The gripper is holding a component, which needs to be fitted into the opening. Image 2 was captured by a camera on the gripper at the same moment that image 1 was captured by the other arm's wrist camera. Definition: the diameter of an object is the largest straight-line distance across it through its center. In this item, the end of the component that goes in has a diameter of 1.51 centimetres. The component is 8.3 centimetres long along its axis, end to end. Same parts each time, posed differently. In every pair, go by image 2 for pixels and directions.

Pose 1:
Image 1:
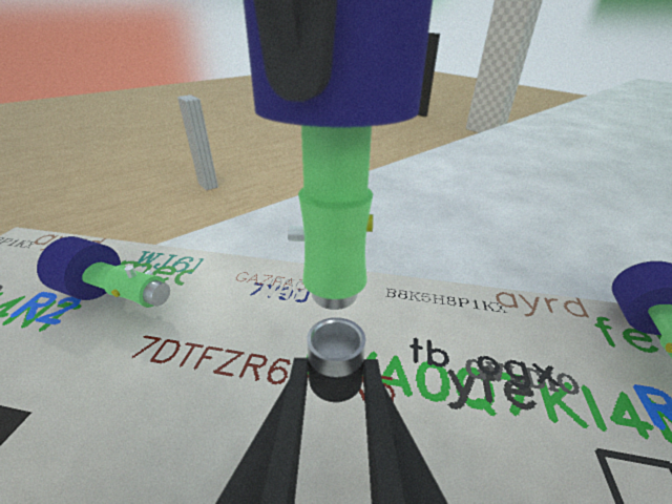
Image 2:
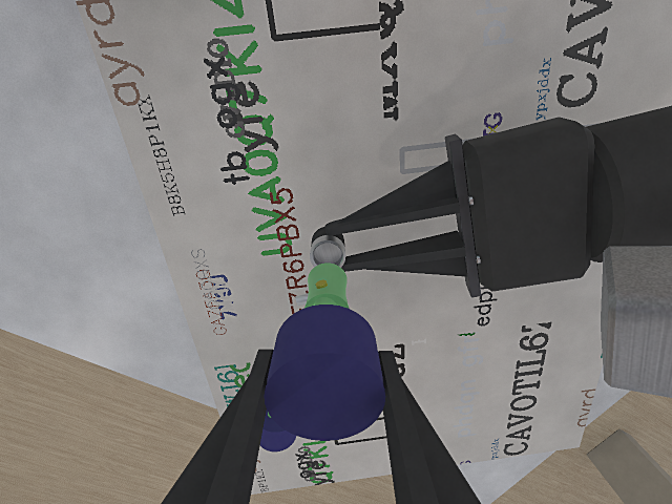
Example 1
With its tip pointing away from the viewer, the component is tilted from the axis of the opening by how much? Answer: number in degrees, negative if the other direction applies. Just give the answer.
0
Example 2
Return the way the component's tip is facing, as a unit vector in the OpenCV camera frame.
[-0.01, -0.43, 0.90]

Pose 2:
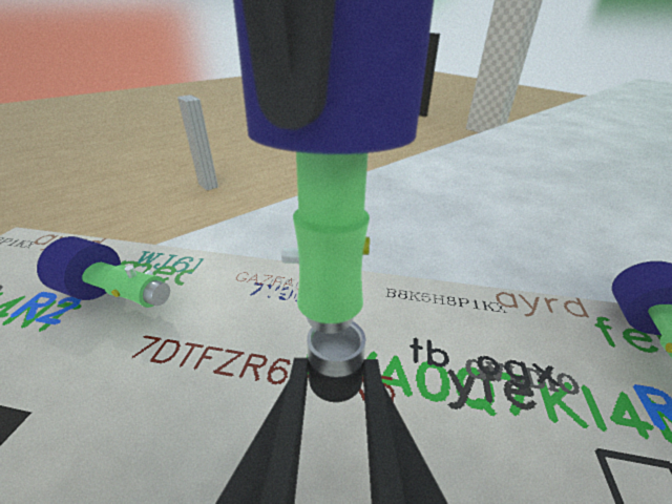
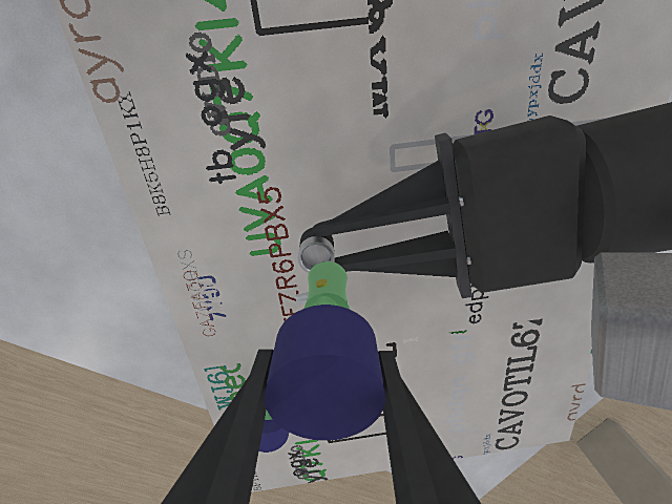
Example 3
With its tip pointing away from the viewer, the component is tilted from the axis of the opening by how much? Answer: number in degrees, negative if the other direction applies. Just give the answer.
0
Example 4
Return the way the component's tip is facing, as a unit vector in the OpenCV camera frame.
[-0.01, -0.44, 0.90]

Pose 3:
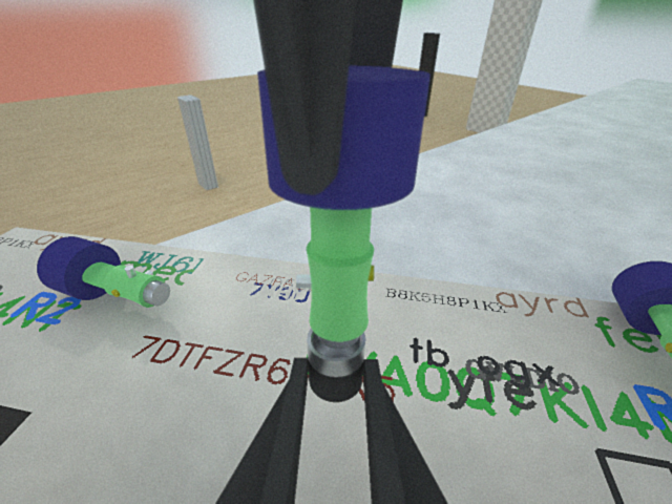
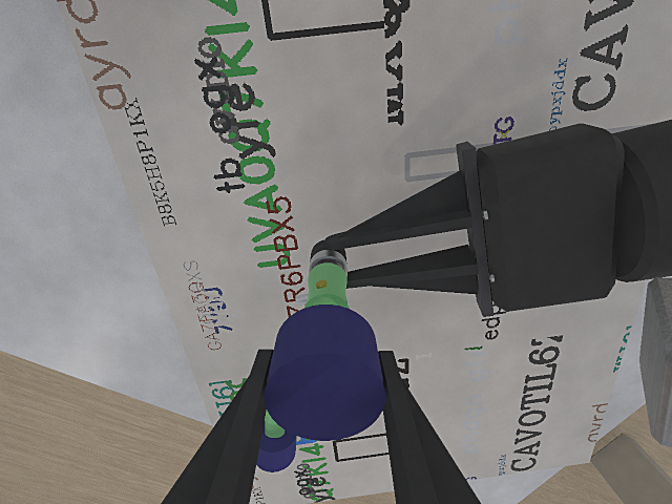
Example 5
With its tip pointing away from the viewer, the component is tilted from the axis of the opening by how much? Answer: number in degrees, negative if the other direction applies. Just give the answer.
0
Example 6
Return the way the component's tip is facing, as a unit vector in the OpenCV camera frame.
[-0.01, -0.43, 0.90]

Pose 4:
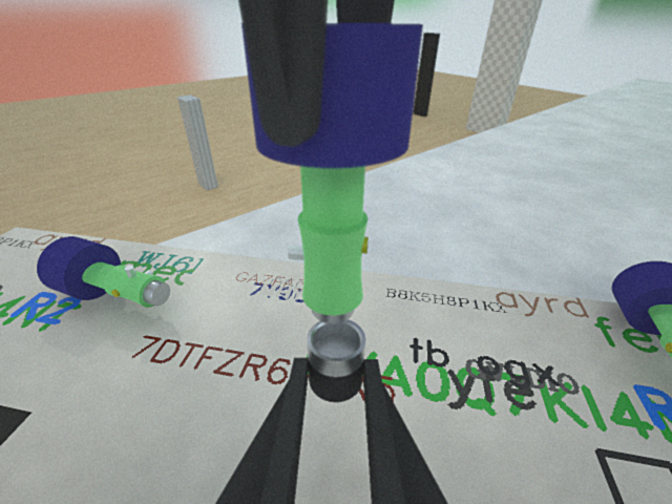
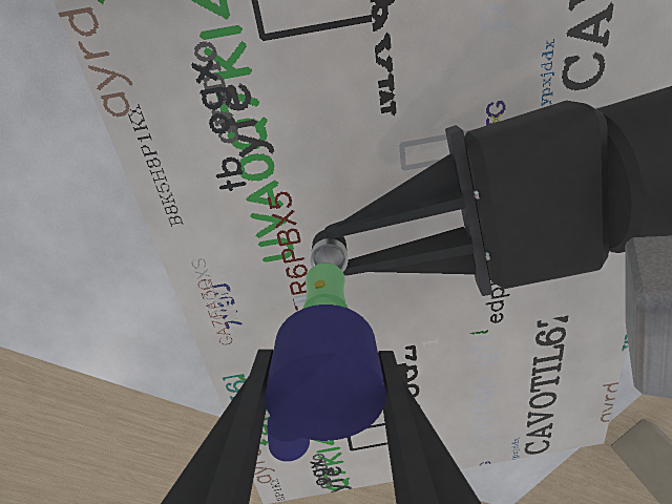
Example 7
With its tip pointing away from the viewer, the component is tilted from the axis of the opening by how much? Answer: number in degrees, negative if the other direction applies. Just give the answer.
0
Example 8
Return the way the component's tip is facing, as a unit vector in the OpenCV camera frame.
[-0.03, -0.43, 0.90]

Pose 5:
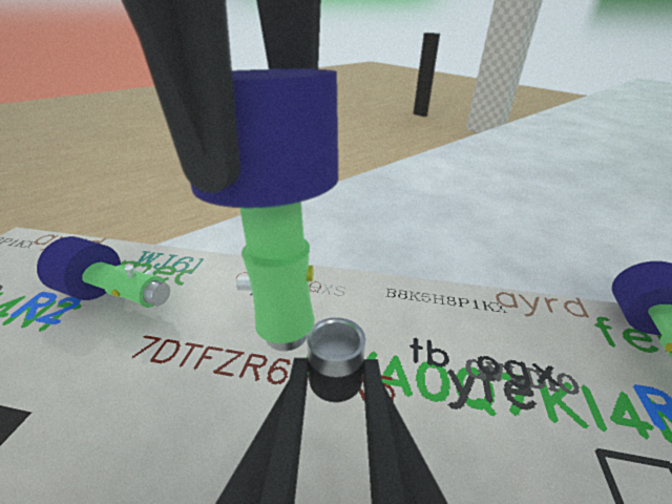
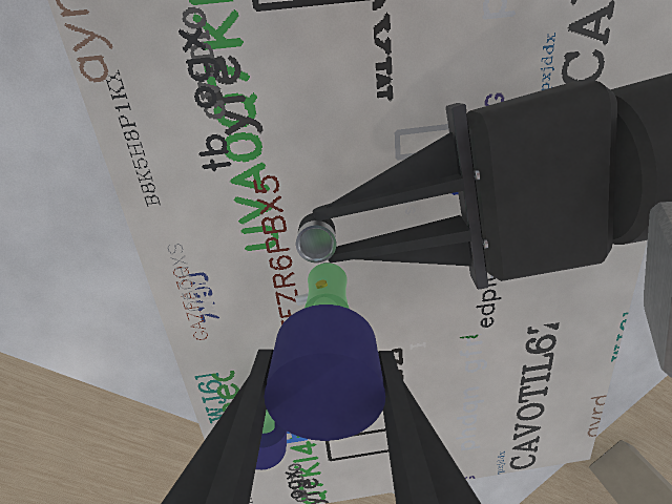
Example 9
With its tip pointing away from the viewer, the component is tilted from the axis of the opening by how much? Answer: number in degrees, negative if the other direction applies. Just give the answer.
-2
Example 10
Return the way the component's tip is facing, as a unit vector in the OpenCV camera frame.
[-0.01, -0.43, 0.90]
